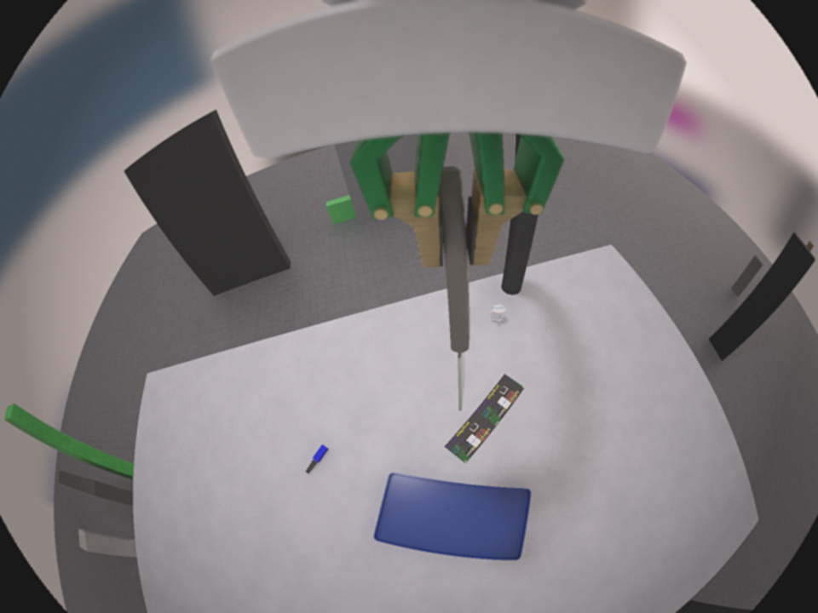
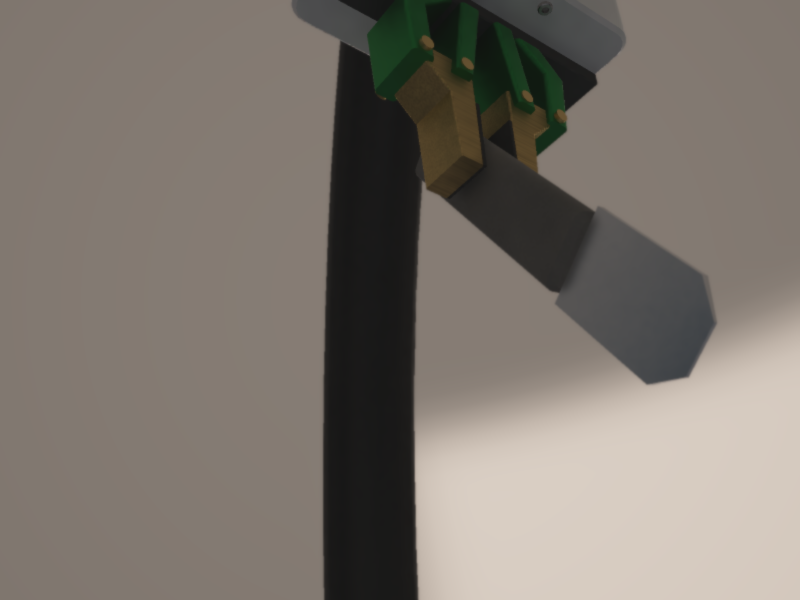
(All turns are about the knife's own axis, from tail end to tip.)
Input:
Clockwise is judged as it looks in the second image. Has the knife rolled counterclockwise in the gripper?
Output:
yes

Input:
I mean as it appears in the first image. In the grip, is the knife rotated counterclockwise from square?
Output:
no
